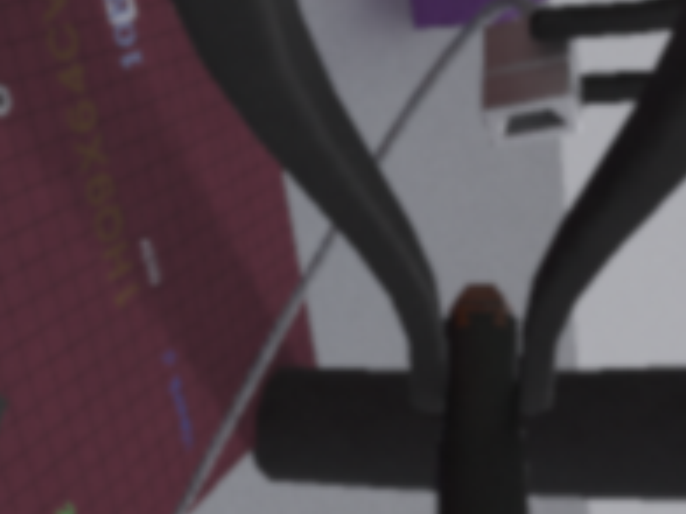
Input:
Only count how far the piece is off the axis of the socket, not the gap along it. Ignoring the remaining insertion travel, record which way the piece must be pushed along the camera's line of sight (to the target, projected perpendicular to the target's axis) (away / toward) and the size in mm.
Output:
Toward, 11.6 mm
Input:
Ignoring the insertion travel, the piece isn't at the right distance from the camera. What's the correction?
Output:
Bring it closer to the camera.
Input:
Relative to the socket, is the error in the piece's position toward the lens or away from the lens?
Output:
Away from the lens
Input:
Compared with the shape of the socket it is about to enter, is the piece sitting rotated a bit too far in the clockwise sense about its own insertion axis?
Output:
Yes
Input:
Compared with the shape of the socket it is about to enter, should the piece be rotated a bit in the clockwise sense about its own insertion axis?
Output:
No
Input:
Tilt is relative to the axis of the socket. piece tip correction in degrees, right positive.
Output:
2
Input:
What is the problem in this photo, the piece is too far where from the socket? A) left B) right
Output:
A
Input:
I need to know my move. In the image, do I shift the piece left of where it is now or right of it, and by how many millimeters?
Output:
Right of it, 7.8 mm
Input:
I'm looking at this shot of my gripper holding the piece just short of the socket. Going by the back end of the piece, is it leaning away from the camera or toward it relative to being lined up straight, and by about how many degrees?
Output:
Toward the camera, 8°
